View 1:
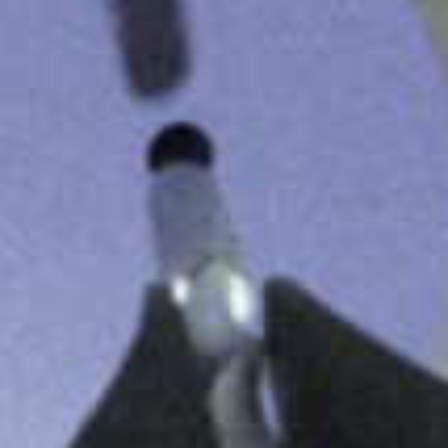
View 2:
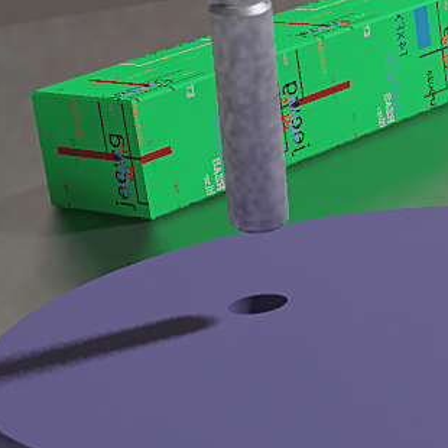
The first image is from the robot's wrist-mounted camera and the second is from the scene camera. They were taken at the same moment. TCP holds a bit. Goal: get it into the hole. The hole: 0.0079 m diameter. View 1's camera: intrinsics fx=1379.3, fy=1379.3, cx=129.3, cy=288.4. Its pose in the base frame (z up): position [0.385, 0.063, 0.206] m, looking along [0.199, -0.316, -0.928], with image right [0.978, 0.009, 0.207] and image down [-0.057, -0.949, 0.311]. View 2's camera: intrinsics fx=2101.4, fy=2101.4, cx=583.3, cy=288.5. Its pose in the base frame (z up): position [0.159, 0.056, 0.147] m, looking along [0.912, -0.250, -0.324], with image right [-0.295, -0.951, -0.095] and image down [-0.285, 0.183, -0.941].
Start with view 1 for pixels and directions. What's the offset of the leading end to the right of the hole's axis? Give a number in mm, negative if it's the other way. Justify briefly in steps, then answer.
Leading end at (182, 196), hole at (180, 156)
Gap along the axis ≈ 11.6 mm
Pushed straight in, it lands at (157, 170)
Its miss has a component of 23.6 px left
Scale that way ≈ 8.78 px/mm
Offset = 23.6 / 8.78 = 2.7 mm
Answer: -2.7
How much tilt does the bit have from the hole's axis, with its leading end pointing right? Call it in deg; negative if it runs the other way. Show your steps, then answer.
Leading end at (182, 196)
50 mm back along its center line: (236, 404)
If it were straight, that would be at (356, 375)
The difference has a component of 115.8 px left
At about 13.82 px/mm, that's 115.8 / 13.82 = 8.4 mm
Its rear end leans asin(8.4 / 50) = 10° that way, so its leading end points right
Answer: 10
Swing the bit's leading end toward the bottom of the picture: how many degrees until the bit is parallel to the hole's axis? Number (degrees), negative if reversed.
2
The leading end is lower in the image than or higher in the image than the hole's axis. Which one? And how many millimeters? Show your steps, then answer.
Leading end at (182, 196), hole at (180, 156)
Gap along the axis ≈ 11.6 mm
Pushed straight in, it lands at (157, 170)
Its miss has a component of 13.2 px toward the bottom of the picture
Scale that way ≈ 8.81 px/mm
Offset = 13.2 / 8.81 = 1.5 mm
Answer: 1.5 mm lower
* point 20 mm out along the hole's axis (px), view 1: (230, 201)
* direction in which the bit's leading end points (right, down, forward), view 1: [-0.04, -0.35, 0.94]
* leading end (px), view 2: (259, 223)
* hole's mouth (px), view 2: (257, 304)
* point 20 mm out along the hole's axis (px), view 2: (234, 156)
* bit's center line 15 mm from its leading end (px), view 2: (249, 114)
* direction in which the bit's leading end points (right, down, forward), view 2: [0.01, 0.89, 0.46]
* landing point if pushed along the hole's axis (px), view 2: (272, 307)
